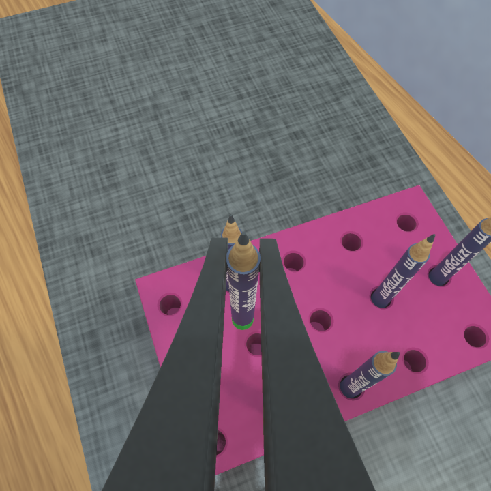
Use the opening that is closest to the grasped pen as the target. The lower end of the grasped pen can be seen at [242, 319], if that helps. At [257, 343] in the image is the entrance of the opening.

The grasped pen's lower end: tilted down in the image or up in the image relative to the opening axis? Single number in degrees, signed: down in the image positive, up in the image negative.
-4
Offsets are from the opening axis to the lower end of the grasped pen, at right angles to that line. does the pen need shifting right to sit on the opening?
yes
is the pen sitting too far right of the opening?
no
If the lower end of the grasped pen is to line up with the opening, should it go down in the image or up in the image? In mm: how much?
1.1 mm down
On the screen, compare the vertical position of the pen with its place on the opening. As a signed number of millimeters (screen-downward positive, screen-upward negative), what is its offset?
-1.1 mm
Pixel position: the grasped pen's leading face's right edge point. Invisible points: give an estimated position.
[251, 319]
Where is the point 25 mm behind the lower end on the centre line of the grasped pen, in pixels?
[242, 305]
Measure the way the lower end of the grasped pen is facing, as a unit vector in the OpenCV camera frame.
[-0.01, 0.37, 0.93]
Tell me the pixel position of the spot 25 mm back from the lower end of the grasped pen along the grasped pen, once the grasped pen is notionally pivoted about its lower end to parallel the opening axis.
[243, 300]
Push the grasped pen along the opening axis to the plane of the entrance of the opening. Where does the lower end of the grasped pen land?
[242, 341]
